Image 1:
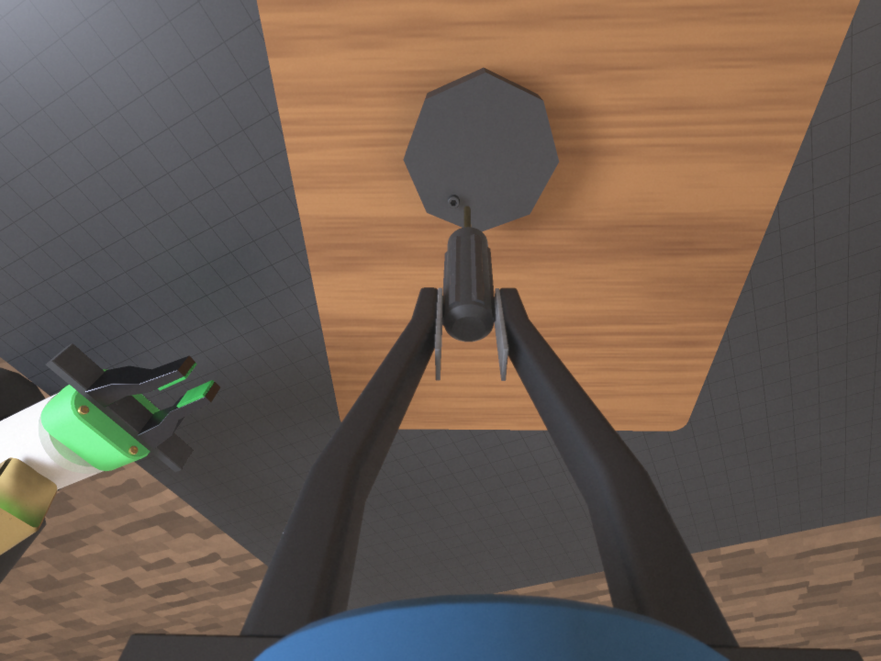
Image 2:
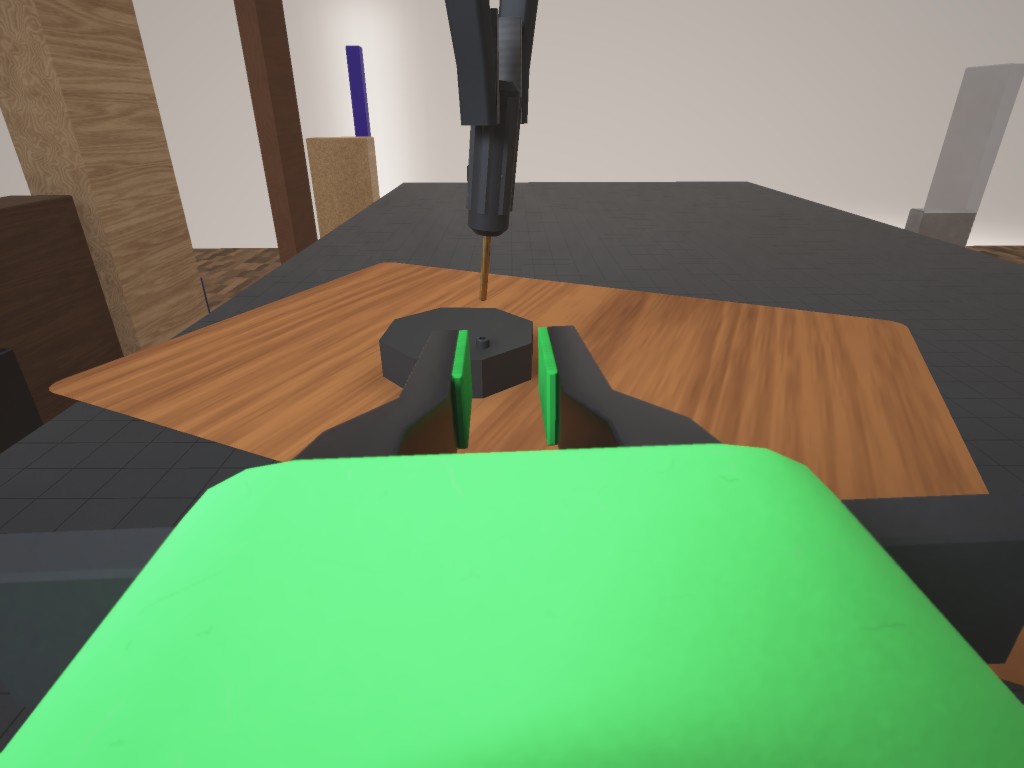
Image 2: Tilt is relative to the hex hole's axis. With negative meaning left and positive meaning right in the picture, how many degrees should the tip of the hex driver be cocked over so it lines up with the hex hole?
5°
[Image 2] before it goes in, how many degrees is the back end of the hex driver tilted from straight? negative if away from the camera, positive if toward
+4°
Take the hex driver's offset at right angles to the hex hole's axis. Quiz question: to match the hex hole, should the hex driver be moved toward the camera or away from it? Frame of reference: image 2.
Toward it
